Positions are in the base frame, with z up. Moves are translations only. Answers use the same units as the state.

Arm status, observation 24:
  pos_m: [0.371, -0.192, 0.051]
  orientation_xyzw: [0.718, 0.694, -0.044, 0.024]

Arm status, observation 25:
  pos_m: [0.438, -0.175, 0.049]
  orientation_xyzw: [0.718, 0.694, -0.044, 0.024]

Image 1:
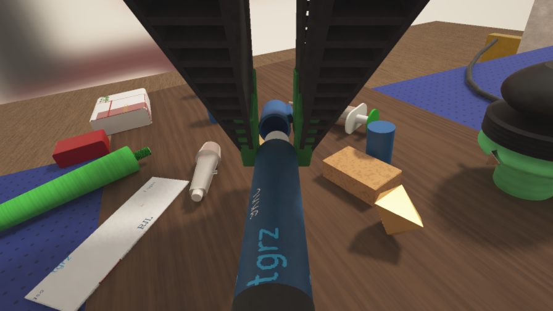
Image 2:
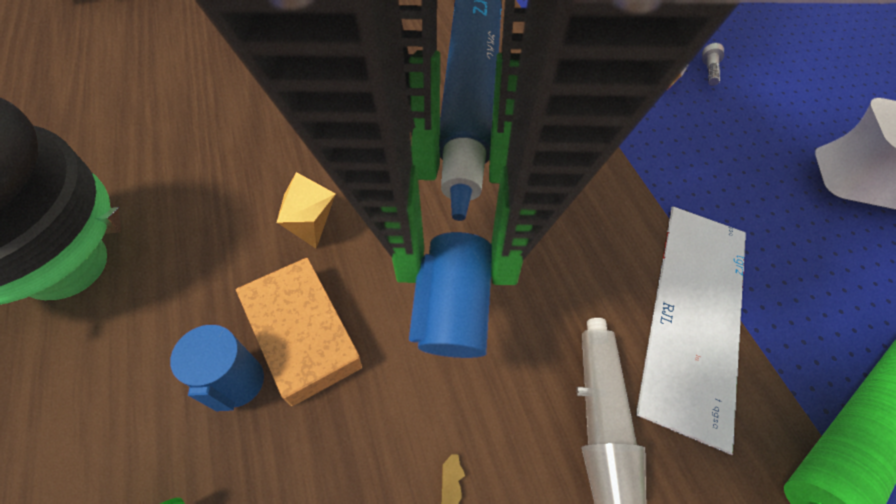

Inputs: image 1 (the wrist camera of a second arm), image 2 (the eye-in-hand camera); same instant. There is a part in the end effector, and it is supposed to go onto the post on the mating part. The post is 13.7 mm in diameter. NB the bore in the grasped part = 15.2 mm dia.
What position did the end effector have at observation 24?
[0.371, -0.192, 0.051]
